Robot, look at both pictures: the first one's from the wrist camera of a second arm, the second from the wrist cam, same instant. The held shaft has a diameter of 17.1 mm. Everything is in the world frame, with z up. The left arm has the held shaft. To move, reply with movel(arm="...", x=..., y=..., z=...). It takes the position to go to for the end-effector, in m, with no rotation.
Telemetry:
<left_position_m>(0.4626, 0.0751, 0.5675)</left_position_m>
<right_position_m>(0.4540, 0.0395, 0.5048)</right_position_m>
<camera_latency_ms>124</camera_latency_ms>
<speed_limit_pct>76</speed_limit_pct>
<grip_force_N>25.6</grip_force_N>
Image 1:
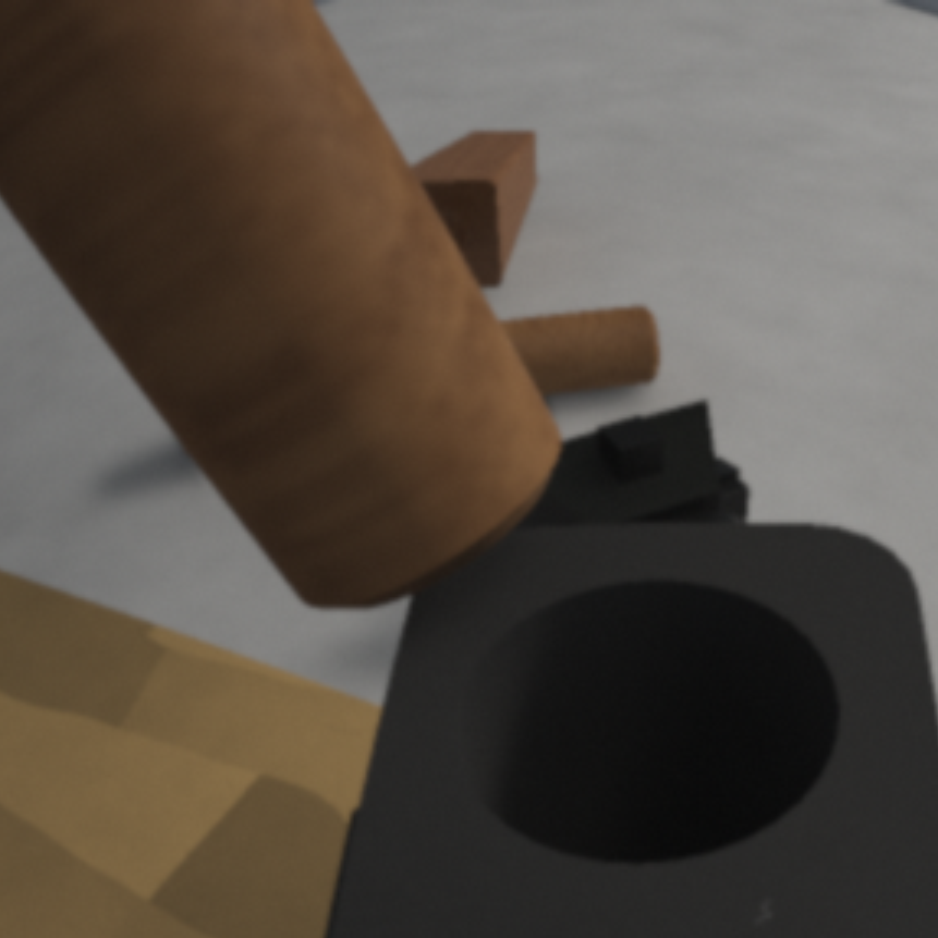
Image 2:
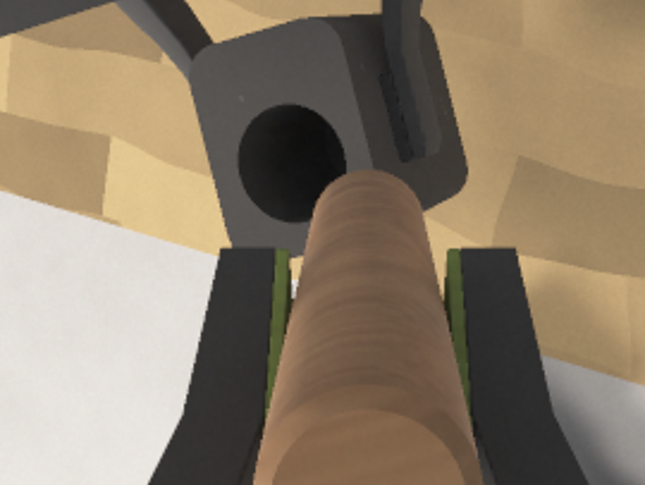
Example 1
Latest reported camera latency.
124 ms
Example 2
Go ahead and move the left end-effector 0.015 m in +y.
movel(arm="left", x=0.4626, y=0.0901, z=0.5675)
